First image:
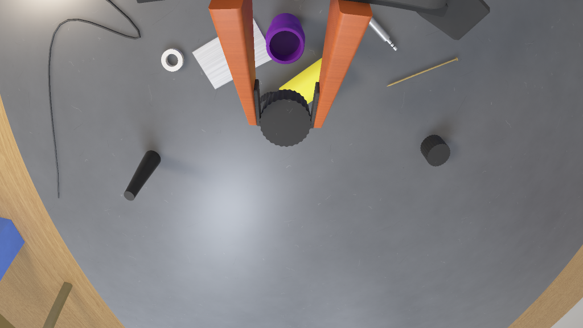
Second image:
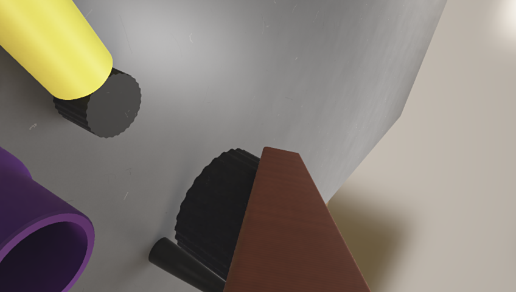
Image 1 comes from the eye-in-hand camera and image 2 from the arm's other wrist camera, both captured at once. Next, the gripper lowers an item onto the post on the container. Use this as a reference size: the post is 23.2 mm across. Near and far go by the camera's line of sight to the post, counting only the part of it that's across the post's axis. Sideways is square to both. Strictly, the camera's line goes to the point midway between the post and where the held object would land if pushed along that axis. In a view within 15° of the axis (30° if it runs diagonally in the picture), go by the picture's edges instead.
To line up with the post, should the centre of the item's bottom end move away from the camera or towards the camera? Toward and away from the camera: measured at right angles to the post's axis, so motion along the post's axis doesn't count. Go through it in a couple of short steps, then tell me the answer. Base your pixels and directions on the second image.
Leading end at [216, 199], post at [42, 268]
Gap along the axis ≈ 10.7 mm
Pushed straight on, it lands at [183, 181]
Its miss has a component of 61.0 px away from the camera
Scale that way ≈ 2.53 px/mm
Offset = 61.0 / 2.53 = 24.1 mm
Final answer: Towards
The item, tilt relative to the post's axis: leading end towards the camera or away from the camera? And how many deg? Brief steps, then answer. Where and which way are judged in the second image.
If it were straight, the item would be seen about 66° from end-on
It's seen about 64° from end-on
Its rear end leans 66 - 64 = 2° towards the camera, so its leading end points away from the camera
Final answer: Away, 2 degrees
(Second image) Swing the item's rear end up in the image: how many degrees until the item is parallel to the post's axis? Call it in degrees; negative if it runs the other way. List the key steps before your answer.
Leading end at [216, 199]
10 mm back along its center line: [247, 219]
If it were straight, that would be at [249, 217]
The difference has a component of 2.5 px down in the image
At about 4.16 px/mm, that's 2.5 / 4.16 = 0.6 mm
Its rear end leans asin(0.6 / 10) = 3° that way, so its leading end points up in the image
Final answer: 3
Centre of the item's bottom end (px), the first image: [285, 111]
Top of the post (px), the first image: [285, 46]
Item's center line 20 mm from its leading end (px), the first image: [285, 123]
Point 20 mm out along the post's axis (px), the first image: [285, 53]
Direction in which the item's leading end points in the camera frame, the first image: [0.00, -0.50, 0.87]
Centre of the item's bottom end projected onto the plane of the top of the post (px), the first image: [285, 104]
